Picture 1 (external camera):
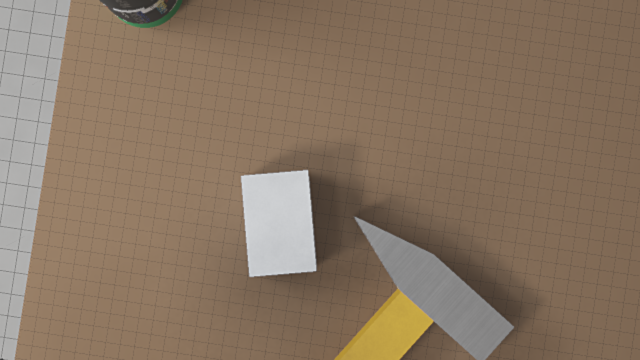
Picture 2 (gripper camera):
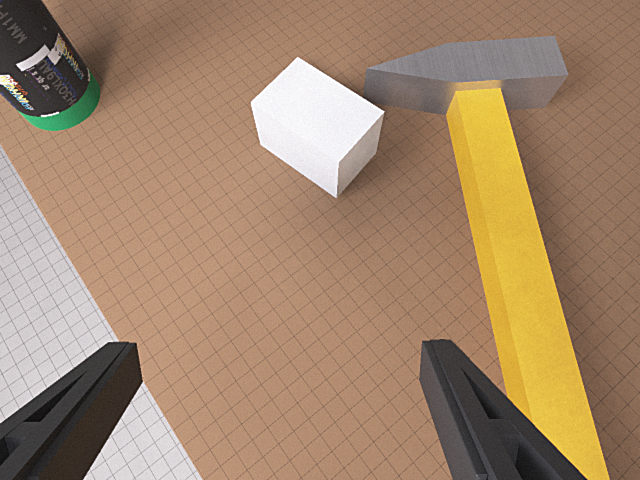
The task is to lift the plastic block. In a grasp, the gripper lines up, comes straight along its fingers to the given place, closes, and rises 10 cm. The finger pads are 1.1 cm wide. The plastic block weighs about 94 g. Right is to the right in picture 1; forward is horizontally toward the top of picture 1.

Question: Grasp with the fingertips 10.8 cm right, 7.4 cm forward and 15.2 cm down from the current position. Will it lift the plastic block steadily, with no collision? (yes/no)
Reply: no
